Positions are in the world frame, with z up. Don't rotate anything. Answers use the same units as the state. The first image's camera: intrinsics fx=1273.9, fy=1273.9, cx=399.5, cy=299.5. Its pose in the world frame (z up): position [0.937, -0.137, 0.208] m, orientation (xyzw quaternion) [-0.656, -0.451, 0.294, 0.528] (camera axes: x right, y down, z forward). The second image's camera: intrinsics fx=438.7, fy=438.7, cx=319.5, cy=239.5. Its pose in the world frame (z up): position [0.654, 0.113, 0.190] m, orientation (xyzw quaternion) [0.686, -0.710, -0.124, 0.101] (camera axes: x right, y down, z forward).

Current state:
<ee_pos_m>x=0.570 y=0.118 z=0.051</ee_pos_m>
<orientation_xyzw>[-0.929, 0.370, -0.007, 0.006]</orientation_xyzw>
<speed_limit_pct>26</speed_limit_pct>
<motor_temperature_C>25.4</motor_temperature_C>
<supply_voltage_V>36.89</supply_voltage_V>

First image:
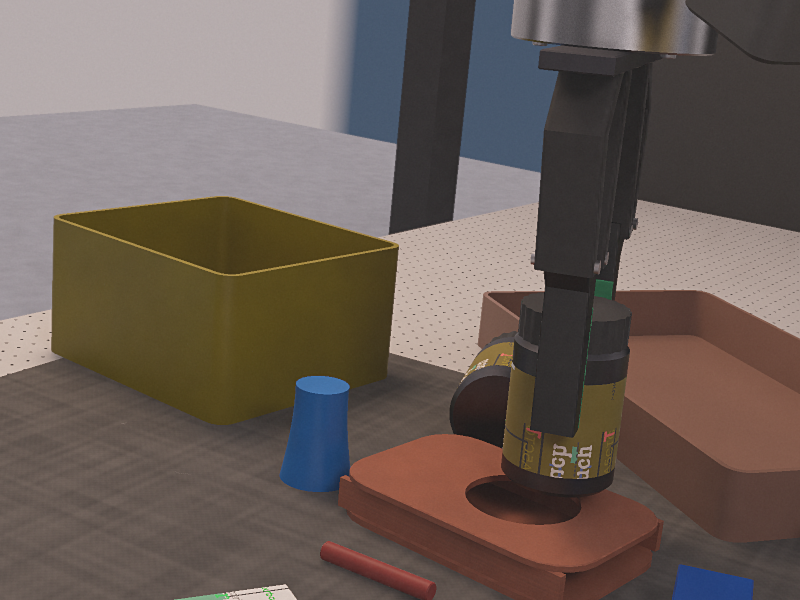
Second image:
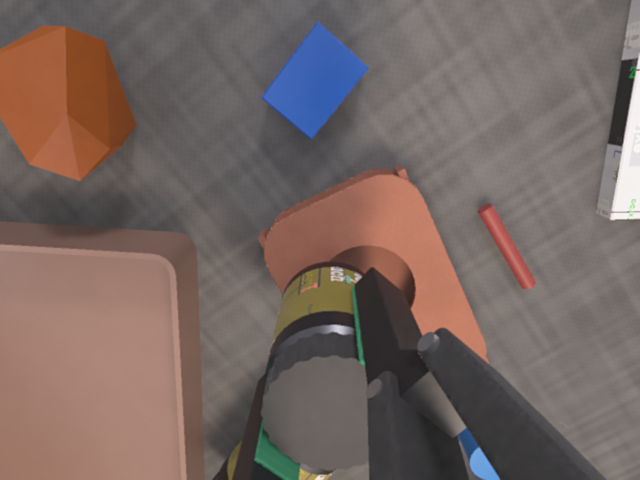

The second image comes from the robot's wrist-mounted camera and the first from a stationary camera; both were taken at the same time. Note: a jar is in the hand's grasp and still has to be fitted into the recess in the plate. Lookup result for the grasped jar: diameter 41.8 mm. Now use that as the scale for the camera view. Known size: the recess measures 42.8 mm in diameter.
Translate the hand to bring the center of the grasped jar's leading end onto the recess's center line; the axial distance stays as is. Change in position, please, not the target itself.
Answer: x=0.003 y=-0.015 z=0.000

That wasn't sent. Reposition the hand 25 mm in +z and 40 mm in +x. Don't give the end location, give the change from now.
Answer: x=0.040 y=0.000 z=0.025
